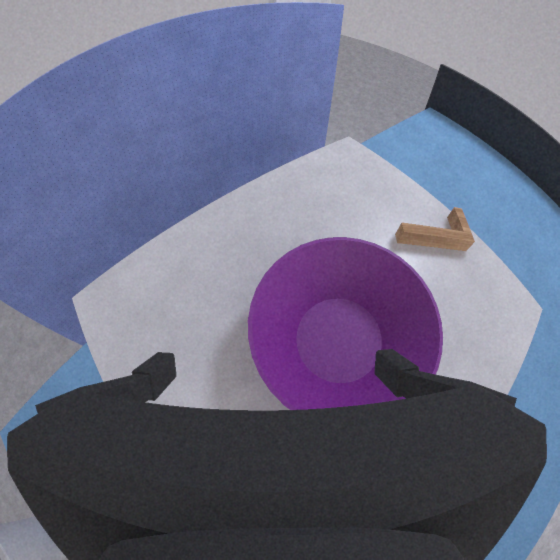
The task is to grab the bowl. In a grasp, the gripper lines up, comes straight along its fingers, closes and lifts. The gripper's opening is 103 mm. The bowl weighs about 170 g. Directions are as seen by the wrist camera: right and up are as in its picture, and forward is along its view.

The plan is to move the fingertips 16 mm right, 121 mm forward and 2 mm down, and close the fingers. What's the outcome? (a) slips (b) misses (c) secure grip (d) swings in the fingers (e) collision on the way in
d

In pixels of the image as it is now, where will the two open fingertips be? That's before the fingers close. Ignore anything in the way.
(240, 329) and (348, 326)
